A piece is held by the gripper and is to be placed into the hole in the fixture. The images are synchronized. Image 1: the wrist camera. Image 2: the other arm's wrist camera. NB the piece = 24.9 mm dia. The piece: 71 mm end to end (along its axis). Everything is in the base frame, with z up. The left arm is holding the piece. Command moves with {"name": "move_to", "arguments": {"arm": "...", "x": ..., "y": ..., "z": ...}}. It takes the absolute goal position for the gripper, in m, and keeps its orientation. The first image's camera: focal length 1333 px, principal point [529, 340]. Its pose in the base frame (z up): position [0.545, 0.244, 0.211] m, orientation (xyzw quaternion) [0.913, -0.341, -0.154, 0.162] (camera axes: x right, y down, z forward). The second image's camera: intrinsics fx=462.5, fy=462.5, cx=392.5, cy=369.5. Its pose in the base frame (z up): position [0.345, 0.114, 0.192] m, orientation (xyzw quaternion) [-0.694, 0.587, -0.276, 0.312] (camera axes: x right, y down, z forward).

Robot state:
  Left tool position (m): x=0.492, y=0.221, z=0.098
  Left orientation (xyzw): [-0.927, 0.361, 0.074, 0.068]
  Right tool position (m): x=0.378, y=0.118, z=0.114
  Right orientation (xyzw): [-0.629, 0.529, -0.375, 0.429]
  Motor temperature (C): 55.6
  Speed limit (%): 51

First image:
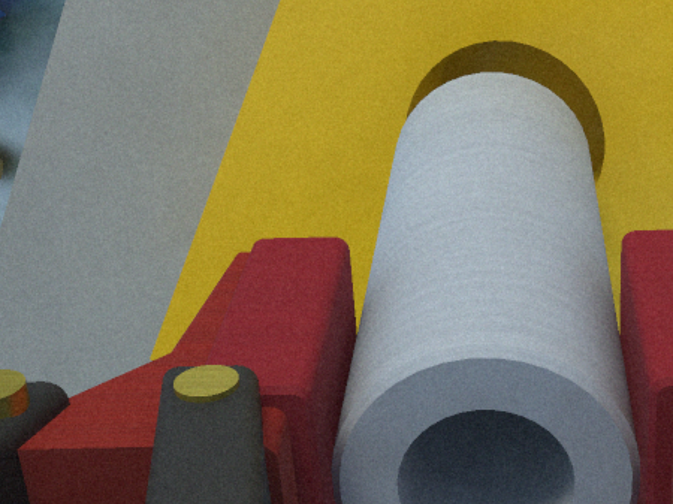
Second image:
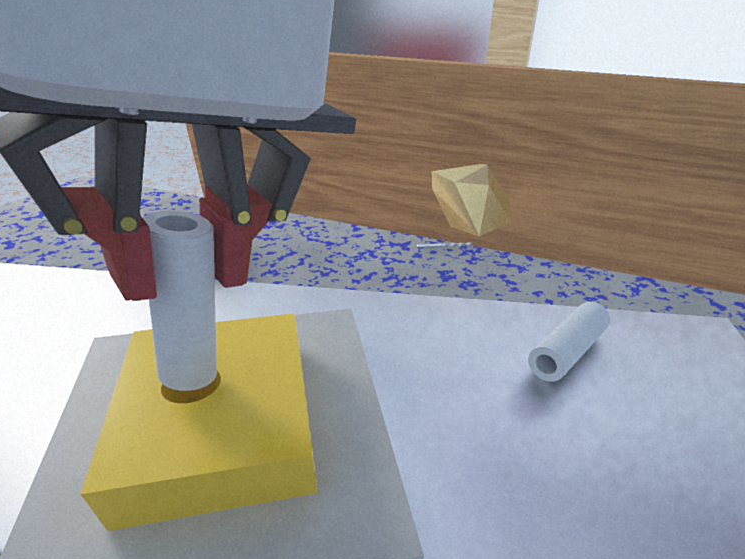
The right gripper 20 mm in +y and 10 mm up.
{"name": "move_to", "arguments": {"arm": "right", "x": 0.378, "y": 0.138, "z": 0.124}}

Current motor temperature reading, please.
55.6 C

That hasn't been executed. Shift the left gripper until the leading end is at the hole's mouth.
{"name": "move_to", "arguments": {"arm": "left", "x": 0.493, "y": 0.222, "z": 0.090}}
